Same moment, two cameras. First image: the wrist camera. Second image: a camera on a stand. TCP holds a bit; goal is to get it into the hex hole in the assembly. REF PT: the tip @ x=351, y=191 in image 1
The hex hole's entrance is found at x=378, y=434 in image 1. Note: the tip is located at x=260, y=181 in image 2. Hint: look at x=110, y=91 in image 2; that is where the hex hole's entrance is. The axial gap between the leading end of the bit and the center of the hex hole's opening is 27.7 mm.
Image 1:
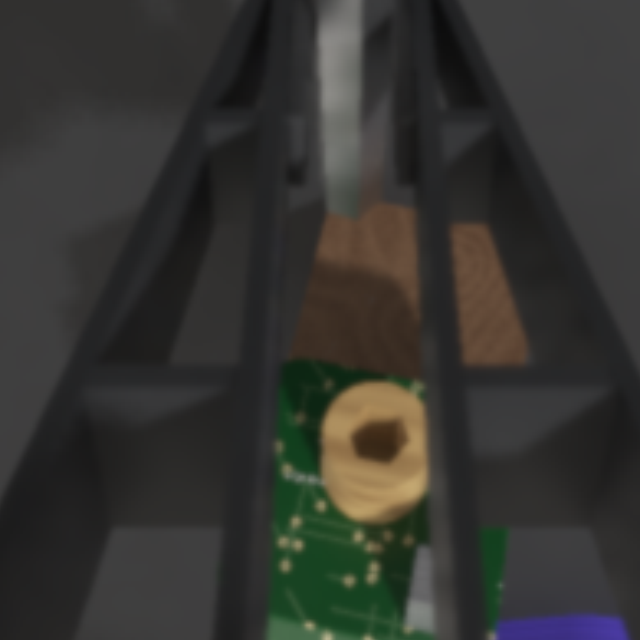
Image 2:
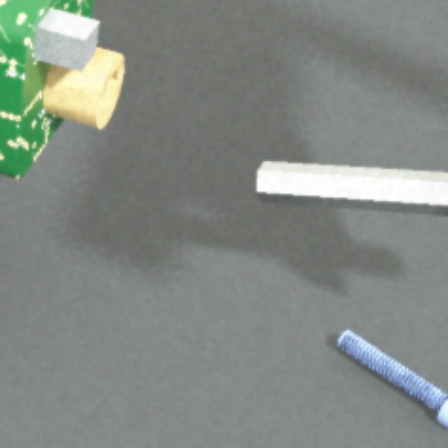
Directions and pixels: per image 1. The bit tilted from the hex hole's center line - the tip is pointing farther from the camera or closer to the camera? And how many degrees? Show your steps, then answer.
Tip at x=351, y=191
30 mm back along its center line: x=351, y=89
If it were straight, that would be at x=359, y=15
The difference has a component of 65.5 px closer to the camera
At about 7.73 px/mm, that's 65.5 / 7.73 = 8.5 mm
Its rear end leans asin(8.5 / 30) = 16° that way, so its tip points farther from the camera
Answer: 16 degrees farther
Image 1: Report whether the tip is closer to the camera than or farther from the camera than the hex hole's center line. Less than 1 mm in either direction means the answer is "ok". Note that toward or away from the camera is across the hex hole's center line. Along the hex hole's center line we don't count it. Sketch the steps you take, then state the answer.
Image 1: tip at x=351, y=191, hex hole at x=378, y=434
Image 2: tip at x=260, y=181, hex hole at x=110, y=91
Let g be the gap along the axis, d the offset away from image 1's camera, and s the offset to the right in image 1
s ≈ -5.3 mm
In image 1 it looks 25.8 mm out along the axis: 0.43 g + 0.9 d + 0.03 s = 25.8
In image 2 it looks 30.3 mm out along the axis: 0.97 g + 0.15 d - 0.17 s = 30.3
Solving: g = 27.9 mm, d = 15.5 mm
Answer: Farther
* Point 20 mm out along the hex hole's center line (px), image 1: x=386, y=352
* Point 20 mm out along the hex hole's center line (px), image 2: x=219, y=122
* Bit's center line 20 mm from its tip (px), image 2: x=371, y=189
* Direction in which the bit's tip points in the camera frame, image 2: [-0.90, -0.05, 0.44]
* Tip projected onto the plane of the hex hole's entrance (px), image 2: x=115, y=139
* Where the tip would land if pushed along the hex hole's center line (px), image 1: x=344, y=315
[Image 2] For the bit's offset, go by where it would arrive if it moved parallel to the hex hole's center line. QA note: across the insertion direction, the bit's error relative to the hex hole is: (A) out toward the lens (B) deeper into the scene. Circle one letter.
B
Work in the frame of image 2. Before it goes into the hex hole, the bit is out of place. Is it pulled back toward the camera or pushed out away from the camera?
Pushed out
